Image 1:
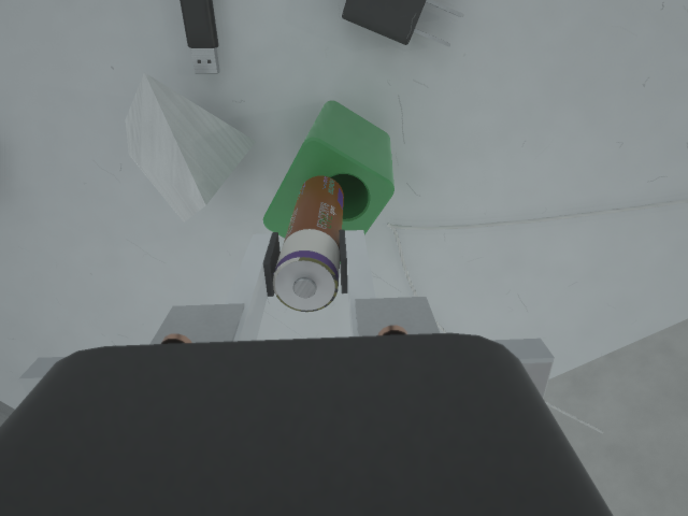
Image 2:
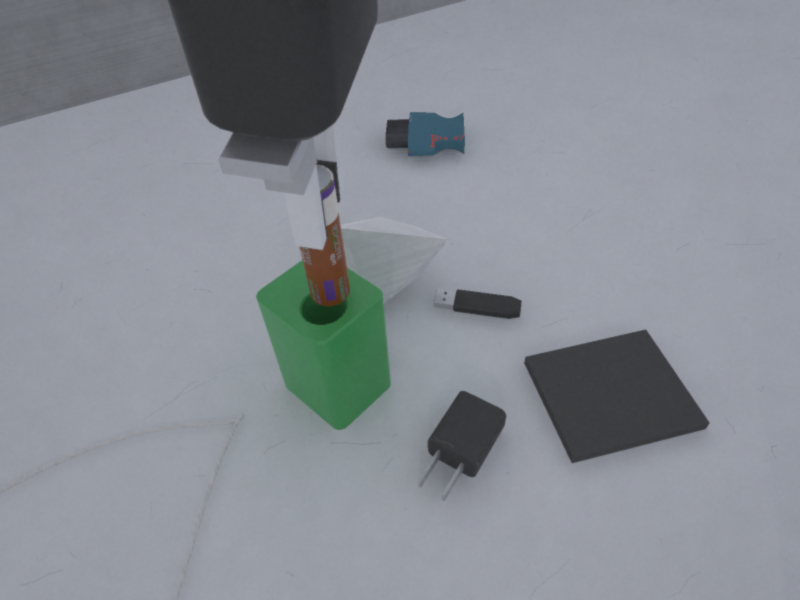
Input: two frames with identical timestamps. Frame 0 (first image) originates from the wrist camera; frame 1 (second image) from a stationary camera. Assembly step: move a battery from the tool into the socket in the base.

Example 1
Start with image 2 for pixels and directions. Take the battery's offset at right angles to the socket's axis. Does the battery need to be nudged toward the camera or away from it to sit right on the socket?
Toward it
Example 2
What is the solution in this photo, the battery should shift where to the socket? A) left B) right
A
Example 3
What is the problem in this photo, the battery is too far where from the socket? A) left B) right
B
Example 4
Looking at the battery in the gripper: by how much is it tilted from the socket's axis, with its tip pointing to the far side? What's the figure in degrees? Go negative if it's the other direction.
3.1
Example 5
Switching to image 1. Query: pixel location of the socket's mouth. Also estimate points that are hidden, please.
(343, 198)
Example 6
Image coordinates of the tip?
(321, 196)
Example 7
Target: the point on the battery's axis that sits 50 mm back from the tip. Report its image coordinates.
(310, 258)
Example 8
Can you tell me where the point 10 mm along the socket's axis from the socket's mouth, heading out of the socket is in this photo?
(341, 208)
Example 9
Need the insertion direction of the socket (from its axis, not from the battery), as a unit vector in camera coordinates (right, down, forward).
[0.08, -0.52, 0.85]
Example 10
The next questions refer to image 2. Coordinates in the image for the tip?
(330, 290)
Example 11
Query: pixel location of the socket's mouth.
(323, 306)
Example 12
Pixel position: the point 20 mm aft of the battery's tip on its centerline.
(324, 261)
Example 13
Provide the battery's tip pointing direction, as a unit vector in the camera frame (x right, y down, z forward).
[0.03, 0.63, 0.78]
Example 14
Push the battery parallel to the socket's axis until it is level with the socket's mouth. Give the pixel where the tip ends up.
(330, 291)
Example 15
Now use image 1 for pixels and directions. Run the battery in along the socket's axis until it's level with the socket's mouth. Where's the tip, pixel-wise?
(321, 196)
